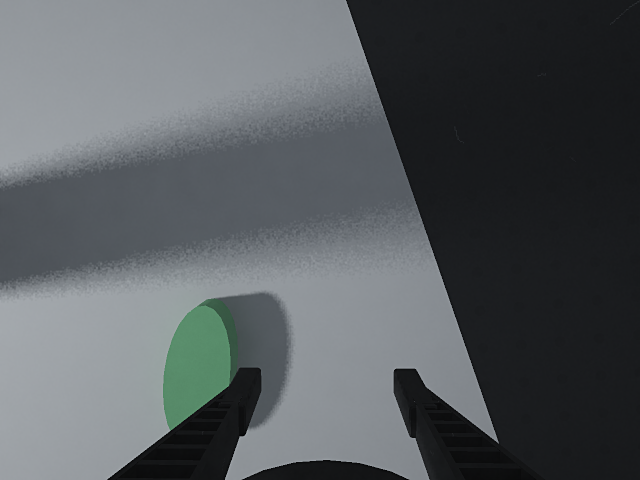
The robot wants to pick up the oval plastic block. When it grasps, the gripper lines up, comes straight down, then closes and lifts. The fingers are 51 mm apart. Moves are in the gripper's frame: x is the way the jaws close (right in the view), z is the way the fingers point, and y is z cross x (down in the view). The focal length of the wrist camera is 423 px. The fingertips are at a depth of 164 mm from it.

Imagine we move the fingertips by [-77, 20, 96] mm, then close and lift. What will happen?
It's held firmly, and lifts cleanly.

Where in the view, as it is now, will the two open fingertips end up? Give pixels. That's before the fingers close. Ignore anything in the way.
[162, 349] and [244, 349]

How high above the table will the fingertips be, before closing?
18 mm
